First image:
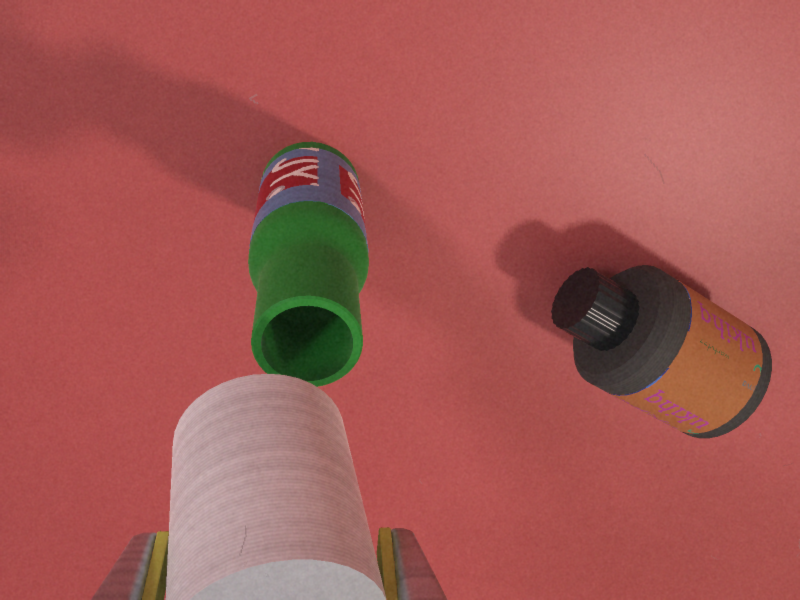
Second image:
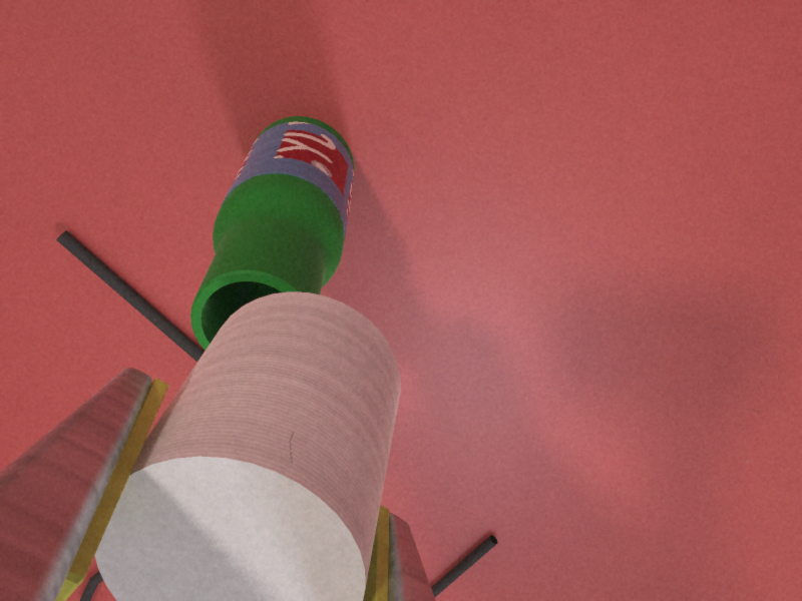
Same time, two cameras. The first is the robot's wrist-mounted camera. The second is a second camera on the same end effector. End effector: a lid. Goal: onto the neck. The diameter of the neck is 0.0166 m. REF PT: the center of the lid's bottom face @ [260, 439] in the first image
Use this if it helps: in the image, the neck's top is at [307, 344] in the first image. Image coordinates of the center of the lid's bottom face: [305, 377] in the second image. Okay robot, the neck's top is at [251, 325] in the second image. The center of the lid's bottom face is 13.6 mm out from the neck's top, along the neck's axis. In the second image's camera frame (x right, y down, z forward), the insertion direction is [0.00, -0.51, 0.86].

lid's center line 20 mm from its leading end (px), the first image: [272, 558]
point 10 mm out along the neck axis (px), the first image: [306, 386]
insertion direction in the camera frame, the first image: [-0.09, -0.51, 0.85]
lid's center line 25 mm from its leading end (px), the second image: [244, 528]
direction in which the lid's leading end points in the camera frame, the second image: [0.10, -0.43, 0.90]
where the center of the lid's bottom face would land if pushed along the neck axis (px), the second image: [316, 317]
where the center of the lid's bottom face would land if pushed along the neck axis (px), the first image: [266, 379]

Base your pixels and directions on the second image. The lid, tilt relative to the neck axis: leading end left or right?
right

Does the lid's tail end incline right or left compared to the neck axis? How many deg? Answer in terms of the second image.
left, 6.8 degrees

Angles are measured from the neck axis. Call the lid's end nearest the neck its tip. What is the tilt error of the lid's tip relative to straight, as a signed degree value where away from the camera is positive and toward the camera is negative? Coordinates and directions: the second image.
+3.2°

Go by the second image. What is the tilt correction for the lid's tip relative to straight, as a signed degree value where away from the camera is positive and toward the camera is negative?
-3.2°

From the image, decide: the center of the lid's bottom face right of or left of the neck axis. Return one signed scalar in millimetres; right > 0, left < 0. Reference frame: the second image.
+8.1

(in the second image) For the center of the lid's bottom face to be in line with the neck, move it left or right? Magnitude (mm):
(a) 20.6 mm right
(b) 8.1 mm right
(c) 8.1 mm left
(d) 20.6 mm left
c

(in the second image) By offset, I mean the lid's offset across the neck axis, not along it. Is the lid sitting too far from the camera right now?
No

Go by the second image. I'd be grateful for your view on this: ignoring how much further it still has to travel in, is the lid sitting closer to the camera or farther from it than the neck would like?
closer
